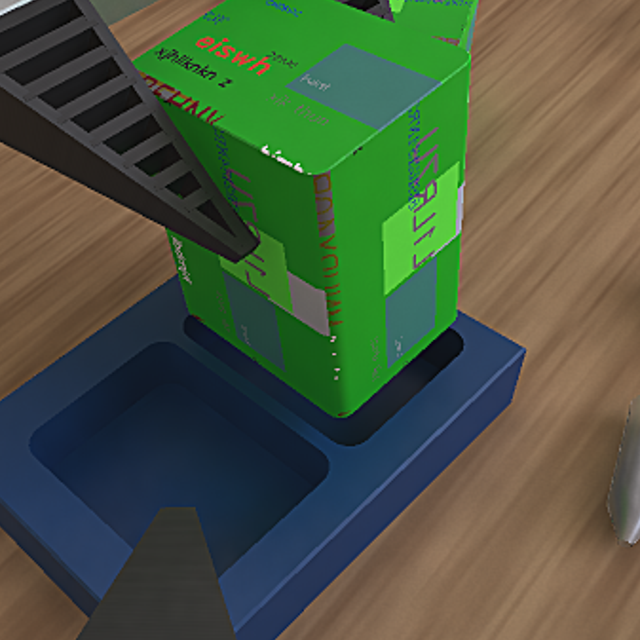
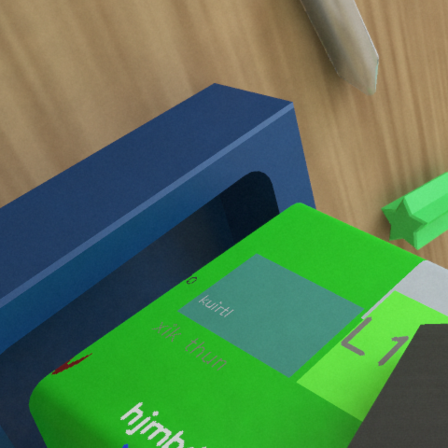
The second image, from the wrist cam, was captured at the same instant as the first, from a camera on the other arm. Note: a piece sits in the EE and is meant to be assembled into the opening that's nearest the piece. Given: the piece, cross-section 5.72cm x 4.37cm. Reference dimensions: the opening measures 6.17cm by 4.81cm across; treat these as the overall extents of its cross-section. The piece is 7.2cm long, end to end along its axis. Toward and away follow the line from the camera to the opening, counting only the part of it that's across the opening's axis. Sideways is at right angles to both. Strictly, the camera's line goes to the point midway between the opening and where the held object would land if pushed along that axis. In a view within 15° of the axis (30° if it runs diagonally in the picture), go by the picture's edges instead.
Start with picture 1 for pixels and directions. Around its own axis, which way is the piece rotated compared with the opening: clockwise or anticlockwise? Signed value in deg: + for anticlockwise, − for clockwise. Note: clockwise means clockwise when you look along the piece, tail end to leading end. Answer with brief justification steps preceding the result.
Across its leading end, its midline runs from (256, 362) to (374, 263)
Matched to the opening, that would run from (258, 364) to (371, 262)
So it's rolled about 2° clockwise
=> -2

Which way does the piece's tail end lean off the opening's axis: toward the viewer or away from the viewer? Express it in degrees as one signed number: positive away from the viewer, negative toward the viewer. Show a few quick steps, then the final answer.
If it were straight, the piece would be seen about 44° from end-on
It's seen about 42° from end-on
Its tail end leans 44 - 42 = 2° toward the viewer, so its leading end points away from the viewer
=> -2

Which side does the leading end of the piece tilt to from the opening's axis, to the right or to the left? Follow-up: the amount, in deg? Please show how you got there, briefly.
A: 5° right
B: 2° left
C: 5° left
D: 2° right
Leading end at (317, 311)
50 mm back along its center line: (298, 154)
If it were straight, that would be at (321, 149)
The difference has a component of 22.3 px to the left
At about 4.7 px/mm, that's 22.3 / 4.7 = 4.7 mm
Its tail end leans asin(4.7 / 50) = 5° that way, so its leading end points to the right
=> A

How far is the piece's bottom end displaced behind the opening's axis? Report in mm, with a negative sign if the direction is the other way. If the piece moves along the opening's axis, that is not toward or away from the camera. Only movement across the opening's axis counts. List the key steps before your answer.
Picture 1: leading end at (317, 311), opening at (319, 333)
Picture 2: leading end at (207, 368), opening at (182, 349)
Let g be the gap along the axis, d the offset away from picture 1's camera, and s the offset to the right in picture 1
s ≈ -0.8 mm
In picture 1 it looks 5.6 mm out along the axis: 0.68 g + 0.74 d = 5.6
In picture 2 it looks 5.5 mm out along the axis: 0.75 g - 0.64 d - 0.13 s = 5.5
Solving: g = 7.7 mm, d = 0.5 mm
=> 0.5
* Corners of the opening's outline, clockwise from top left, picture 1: (173, 326), (294, 235), (473, 341), (351, 454)
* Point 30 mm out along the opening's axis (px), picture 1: (322, 248)
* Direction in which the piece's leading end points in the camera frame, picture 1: [0.18, 0.62, 0.77]
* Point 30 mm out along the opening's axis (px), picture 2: (306, 409)
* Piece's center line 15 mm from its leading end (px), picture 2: (267, 406)
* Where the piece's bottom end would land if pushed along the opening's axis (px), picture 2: (178, 354)
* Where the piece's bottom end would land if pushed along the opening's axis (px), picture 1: (316, 331)

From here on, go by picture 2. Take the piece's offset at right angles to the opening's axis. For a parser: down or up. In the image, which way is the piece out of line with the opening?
down
